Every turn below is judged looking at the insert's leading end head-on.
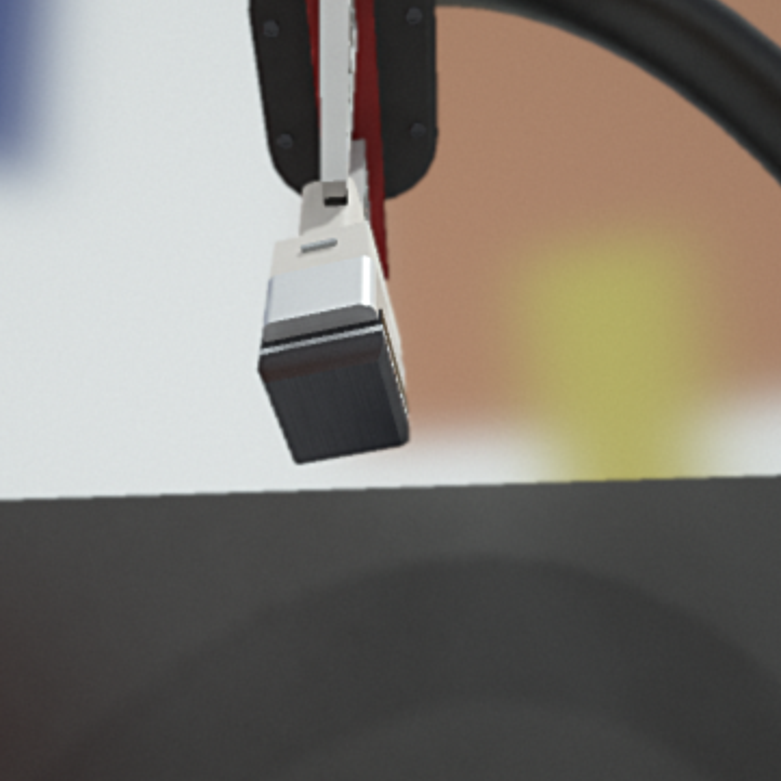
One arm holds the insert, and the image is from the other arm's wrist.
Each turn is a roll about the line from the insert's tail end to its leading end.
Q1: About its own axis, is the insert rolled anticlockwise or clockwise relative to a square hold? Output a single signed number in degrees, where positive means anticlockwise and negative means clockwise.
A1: 9.7
